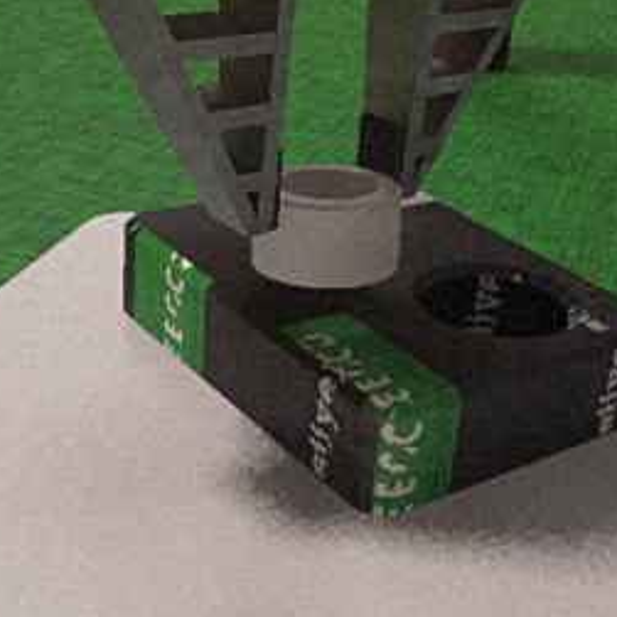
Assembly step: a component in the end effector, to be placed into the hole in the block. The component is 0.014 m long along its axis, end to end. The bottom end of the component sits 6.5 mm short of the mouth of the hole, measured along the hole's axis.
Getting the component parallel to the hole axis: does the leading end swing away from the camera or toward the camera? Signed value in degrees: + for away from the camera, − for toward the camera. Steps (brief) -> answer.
If it were straight, the component would be seen about 66° from end-on
It's seen about 69° from end-on
Its rear end leans 69 - 66 = 3° away from the camera, so its leading end points toward the camera
So: 3
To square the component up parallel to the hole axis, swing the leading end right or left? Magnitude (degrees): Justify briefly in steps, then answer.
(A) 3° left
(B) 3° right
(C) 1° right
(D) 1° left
Leading end at [325, 261]
10 mm back along its center line: [327, 206]
If it were straight, that would be at [330, 208]
The difference has a component of 3.2 px left
At about 5.8 px/mm, that's 3.2 / 5.8 = 0.6 mm
Its rear end leans asin(0.6 / 10) = 3° that way, so its leading end points right
So: A
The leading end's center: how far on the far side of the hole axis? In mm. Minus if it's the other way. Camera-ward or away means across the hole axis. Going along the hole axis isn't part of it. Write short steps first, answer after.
Leading end at [325, 261], hole at [497, 297]
Gap along the axis ≈ 6.5 mm
Pushed straight in, it lands at [323, 294]
Its miss has a component of 16.7 px toward the camera
Scale that way ≈ 2.31 px/mm
Offset = 16.7 / 2.31 = 7.2 mm
So: -7.2
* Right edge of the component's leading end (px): [398, 265]
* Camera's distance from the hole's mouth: 22.4 cm
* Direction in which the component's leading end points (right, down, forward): [-0.06, 0.92, 0.38]
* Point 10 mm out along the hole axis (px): [504, 248]
